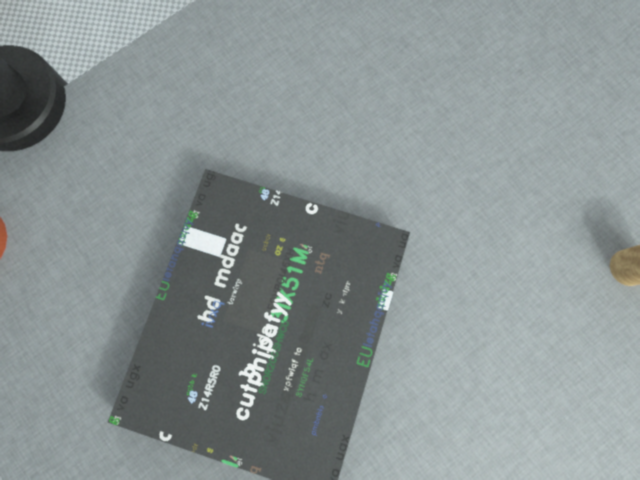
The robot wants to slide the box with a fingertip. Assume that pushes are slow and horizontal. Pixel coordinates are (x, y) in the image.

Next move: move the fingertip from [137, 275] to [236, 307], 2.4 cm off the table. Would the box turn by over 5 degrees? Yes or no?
No
